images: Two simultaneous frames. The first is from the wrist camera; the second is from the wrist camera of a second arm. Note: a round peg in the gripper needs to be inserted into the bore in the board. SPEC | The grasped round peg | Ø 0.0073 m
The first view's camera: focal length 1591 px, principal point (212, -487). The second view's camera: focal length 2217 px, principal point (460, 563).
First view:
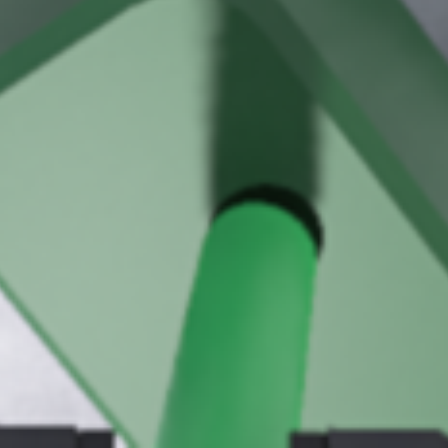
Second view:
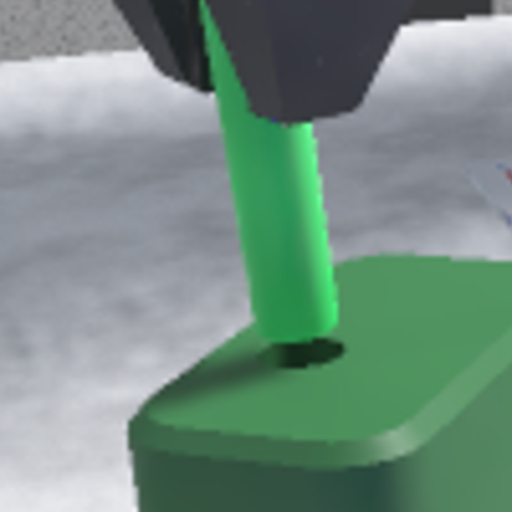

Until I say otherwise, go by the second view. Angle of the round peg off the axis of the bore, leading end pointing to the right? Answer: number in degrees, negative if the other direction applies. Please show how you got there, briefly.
Leading end at (296, 321)
10 mm back along its center line: (280, 216)
If it were straight, that would be at (284, 209)
The difference has a component of 5.3 px to the left
At about 11.92 px/mm, that's 5.3 / 11.92 = 0.4 mm
Its rear end leans asin(0.4 / 10) = 2° that way, so its leading end points to the right
Answer: 2
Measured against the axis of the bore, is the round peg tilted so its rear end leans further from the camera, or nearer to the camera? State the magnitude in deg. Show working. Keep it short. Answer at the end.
Leading end at (296, 321)
10 mm back along its center line: (280, 216)
If it were straight, that would be at (284, 209)
The difference has a component of 5.3 px nearer to the camera
At about 3.41 px/mm, that's 5.3 / 3.41 = 1.6 mm
Its rear end leans asin(1.6 / 10) = 9° that way, so its leading end points further from the camera
Answer: 9 deg nearer
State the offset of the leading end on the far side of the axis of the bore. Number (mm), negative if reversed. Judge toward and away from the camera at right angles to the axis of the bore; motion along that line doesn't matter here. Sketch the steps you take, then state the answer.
The second view: leading end at (296, 321), bore at (302, 352)
The first view: leading end at (258, 261), bore at (265, 237)
Let g be the gap along the axis, d the offset away from the second view's camera, and s the offset to the right in the second view
s ≈ -0.3 mm
In the second view it looks 2.7 mm out along the axis: 0.94 g + 0.34 d = 2.7
In the first view it looks -0.5 mm across the axis (right is positive): 0.87 d - 0.48 s = -0.5
Solving: g = 3.1 mm, d = -0.7 mm
Answer: -0.7
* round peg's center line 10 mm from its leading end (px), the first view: (241, 357)
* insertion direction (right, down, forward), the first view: [0.00, -0.19, 0.98]
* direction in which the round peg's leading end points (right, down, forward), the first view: [0.12, -0.08, 0.99]
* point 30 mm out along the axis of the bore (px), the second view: (267, 6)
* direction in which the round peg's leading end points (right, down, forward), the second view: [0.09, 0.82, 0.57]
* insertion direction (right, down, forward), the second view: [0.06, 0.90, 0.43]
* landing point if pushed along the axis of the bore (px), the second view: (299, 355)
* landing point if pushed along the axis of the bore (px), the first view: (256, 229)
